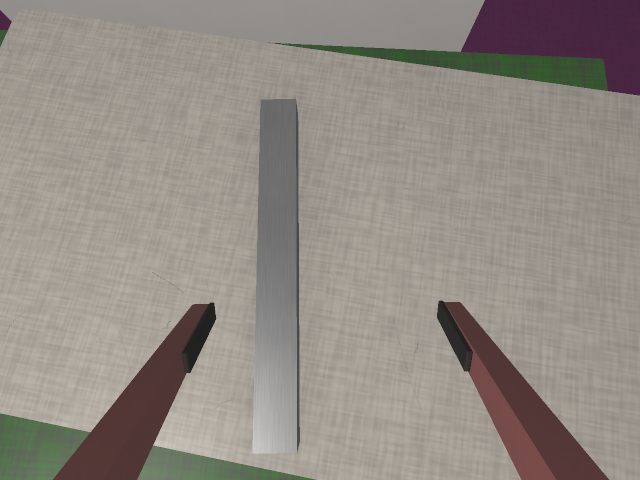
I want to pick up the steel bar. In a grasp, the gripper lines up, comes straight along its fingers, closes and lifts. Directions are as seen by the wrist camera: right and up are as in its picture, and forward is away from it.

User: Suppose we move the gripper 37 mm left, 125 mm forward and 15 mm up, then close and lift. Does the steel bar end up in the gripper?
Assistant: Yes.
